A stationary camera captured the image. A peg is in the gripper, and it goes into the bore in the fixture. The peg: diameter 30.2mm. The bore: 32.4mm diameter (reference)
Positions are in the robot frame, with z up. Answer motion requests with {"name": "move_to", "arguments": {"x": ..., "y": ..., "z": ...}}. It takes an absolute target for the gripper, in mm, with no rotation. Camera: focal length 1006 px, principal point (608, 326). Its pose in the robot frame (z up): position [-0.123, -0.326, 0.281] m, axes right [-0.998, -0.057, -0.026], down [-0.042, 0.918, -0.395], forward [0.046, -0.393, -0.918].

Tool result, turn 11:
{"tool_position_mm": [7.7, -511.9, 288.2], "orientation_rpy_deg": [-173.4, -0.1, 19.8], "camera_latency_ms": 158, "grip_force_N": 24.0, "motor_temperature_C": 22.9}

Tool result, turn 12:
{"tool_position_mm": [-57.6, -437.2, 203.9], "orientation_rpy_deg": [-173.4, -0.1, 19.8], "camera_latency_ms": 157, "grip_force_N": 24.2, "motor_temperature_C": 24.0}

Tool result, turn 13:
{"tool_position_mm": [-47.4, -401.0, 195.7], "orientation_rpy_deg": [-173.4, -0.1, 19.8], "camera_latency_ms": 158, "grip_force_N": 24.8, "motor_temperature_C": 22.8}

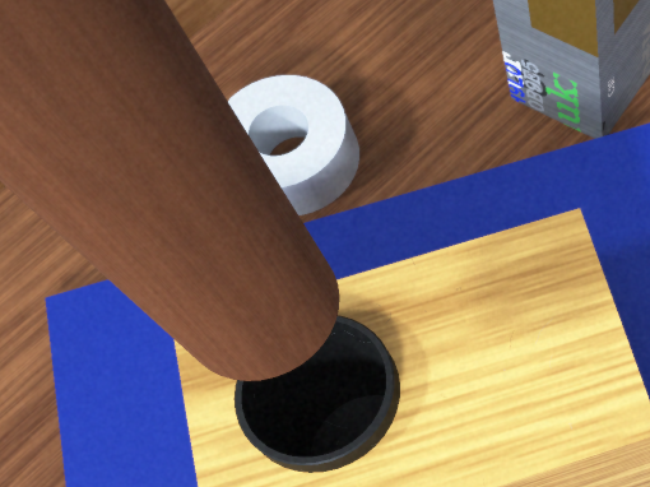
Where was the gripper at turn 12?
[-57.6, -437.2, 203.9]
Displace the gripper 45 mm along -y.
{"name": "move_to", "arguments": {"x": -47.4, "y": -446.0, "z": 195.7}}
